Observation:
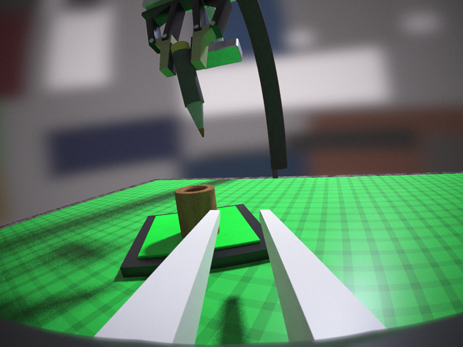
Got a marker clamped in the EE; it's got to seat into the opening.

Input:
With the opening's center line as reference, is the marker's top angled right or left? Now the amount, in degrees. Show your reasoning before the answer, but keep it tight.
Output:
Bottom at (203,137)
50 mm back along its center line: (189,82)
If it were straight, that would be at (198,79)
The difference has a component of 9.2 px left
At about 1.16 px/mm, that's 9.2 / 1.16 = 7.9 mm
Its top leans asin(7.9 / 50) = 9° that way, so its bottom points right
Final answer: Left, 9°

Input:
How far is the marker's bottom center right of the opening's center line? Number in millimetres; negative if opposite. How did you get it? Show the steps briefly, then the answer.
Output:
Bottom at (203,137), opening at (194,188)
Gap along the axis ≈ 41.7 mm
Pushed straight in, it lands at (208,185)
Its miss has a component of 14.6 px right
Scale that way ≈ 1.18 px/mm
Offset = 14.6 / 1.18 = 12.4 mm
Final answer: 12.4
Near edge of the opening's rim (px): (194,191)
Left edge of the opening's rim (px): (182,190)
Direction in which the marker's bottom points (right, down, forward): [0.26, 0.96, 0.09]
